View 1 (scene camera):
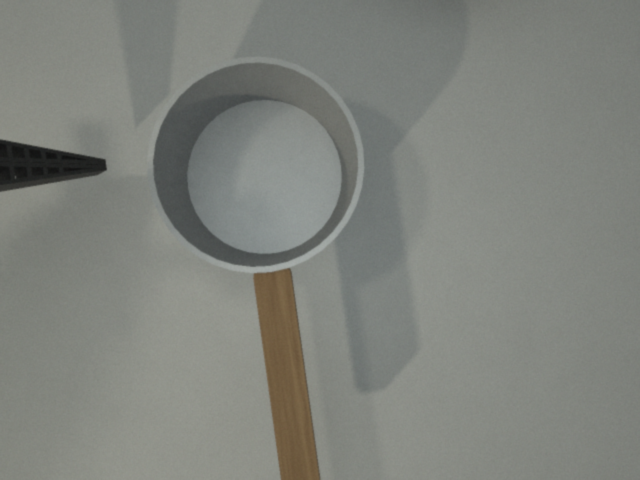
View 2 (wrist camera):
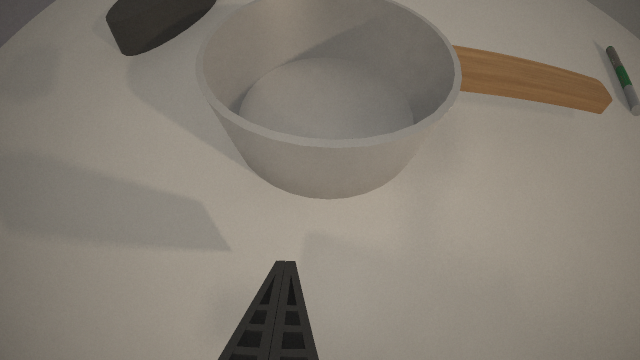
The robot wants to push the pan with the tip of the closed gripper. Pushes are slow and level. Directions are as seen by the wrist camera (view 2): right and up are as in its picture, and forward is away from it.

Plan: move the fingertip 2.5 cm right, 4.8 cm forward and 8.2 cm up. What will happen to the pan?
It slides along with almost no turn.

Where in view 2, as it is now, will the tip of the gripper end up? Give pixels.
[343, 92]

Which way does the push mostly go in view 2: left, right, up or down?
up

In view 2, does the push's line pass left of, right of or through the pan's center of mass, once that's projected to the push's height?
Through it
